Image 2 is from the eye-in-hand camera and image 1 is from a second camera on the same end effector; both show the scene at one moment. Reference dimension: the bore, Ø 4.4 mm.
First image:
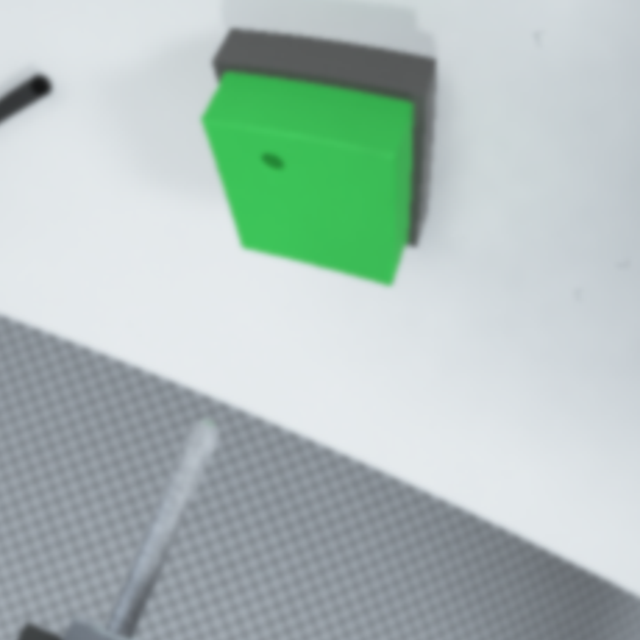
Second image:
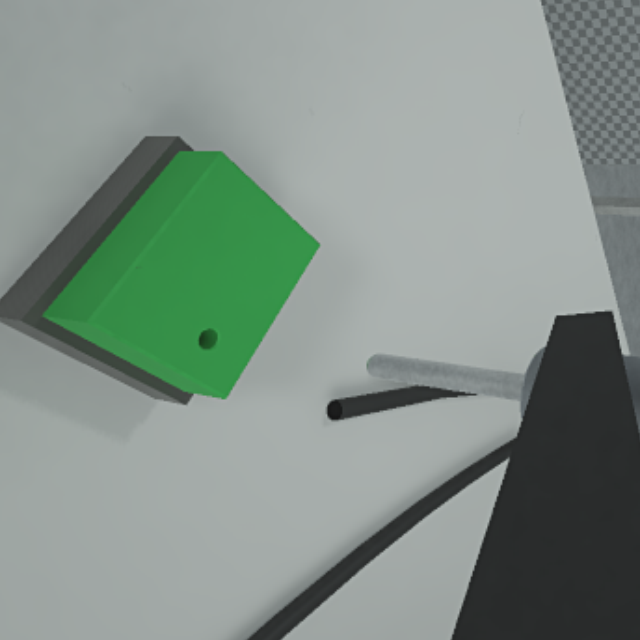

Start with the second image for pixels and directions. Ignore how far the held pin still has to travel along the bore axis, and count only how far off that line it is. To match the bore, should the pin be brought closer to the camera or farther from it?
Farther
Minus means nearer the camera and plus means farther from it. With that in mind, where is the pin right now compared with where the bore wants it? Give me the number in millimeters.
-9.7 mm
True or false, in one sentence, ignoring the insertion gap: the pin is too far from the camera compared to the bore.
False, it is not too far from the camera.
